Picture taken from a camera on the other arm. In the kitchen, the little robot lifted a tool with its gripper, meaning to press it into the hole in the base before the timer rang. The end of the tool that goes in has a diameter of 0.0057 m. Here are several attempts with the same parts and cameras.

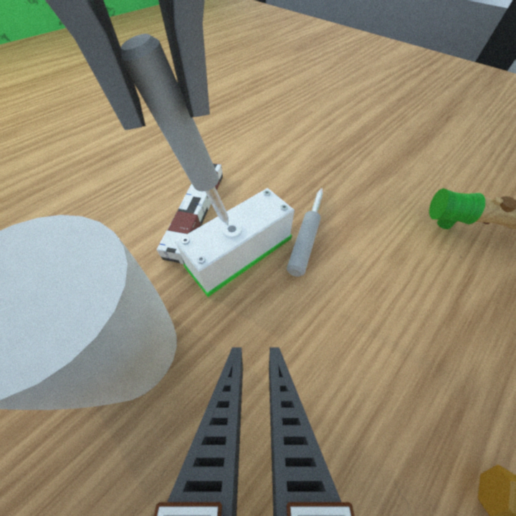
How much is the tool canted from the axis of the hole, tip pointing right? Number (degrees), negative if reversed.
12
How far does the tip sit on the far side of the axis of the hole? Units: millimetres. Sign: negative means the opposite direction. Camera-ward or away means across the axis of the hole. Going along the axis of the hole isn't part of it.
-3.8
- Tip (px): (228, 225)
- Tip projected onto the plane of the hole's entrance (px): (229, 233)

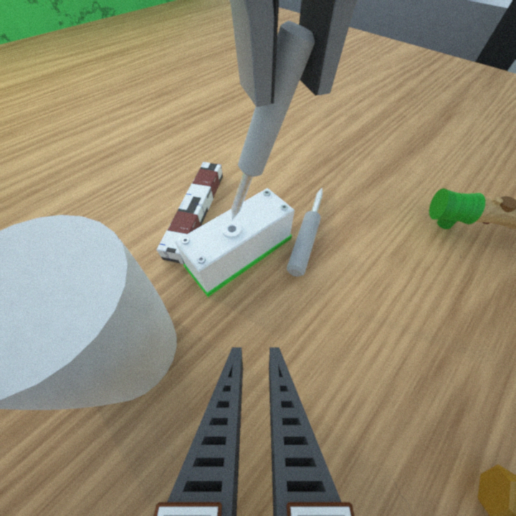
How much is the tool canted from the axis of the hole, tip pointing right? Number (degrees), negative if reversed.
-20
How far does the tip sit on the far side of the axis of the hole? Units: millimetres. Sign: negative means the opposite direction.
-1.0
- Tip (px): (232, 219)
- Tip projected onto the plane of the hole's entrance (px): (233, 229)

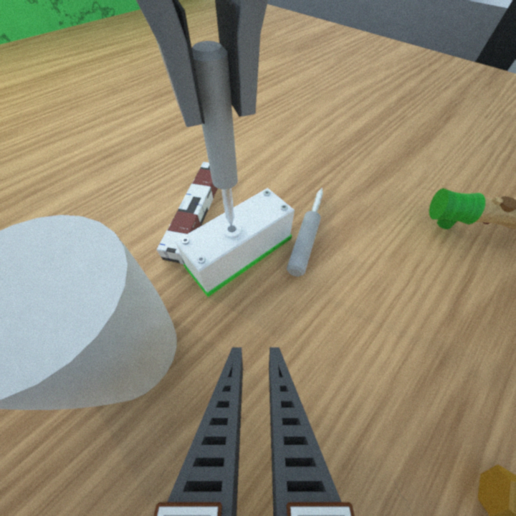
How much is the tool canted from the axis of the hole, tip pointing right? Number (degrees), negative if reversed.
0
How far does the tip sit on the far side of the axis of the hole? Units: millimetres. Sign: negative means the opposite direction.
1.2
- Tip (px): (231, 225)
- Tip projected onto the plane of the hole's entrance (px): (231, 227)

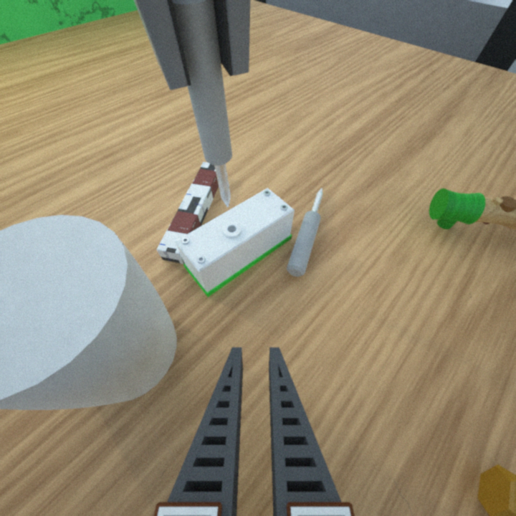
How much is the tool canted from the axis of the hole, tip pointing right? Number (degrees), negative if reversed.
2
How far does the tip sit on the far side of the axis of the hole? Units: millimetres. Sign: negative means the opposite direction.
4.0
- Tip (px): (227, 206)
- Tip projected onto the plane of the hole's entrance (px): (230, 224)

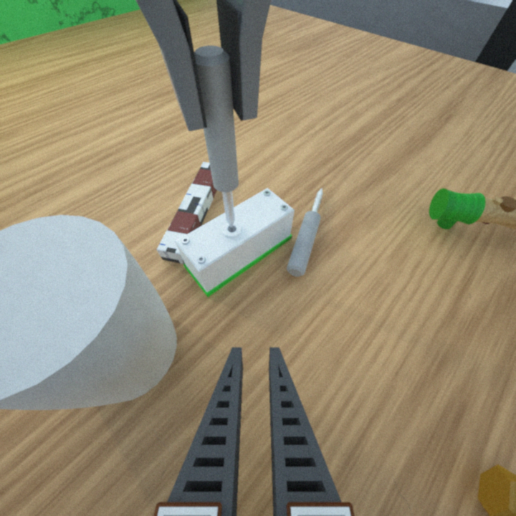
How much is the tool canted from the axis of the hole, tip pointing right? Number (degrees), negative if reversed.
0
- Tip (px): (231, 227)
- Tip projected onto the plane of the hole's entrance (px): (231, 228)

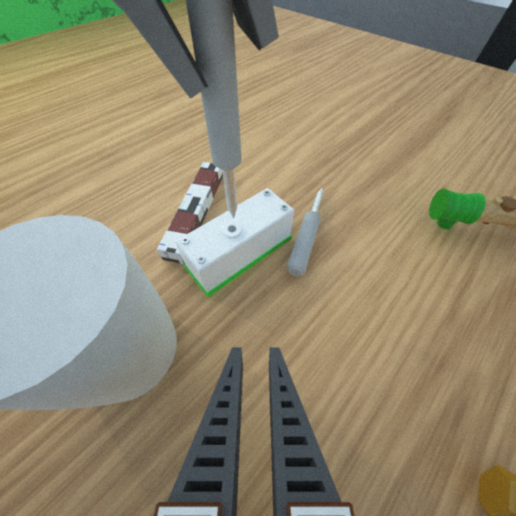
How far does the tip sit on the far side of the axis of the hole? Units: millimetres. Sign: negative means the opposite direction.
-9.1
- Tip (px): (233, 218)
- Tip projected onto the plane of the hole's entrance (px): (236, 238)

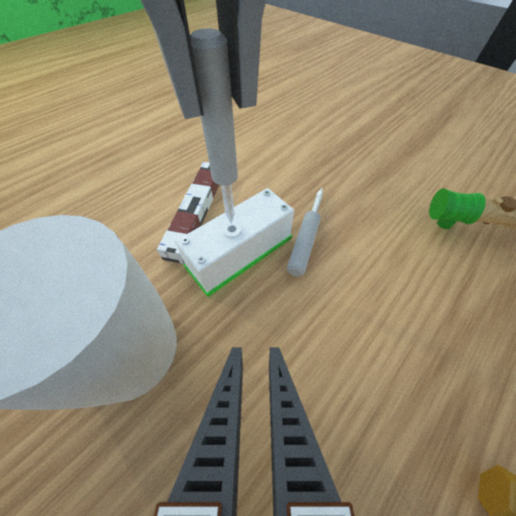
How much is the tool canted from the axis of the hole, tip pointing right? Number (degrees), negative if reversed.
0
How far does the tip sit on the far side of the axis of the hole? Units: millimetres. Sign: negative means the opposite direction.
0.0
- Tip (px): (231, 223)
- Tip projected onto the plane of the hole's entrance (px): (232, 228)

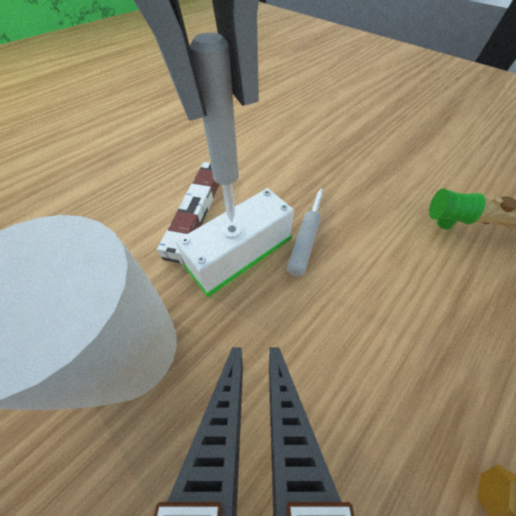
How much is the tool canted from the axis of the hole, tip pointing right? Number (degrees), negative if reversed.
0
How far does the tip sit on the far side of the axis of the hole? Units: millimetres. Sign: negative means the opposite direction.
2.4
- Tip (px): (232, 222)
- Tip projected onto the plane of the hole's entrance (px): (232, 225)
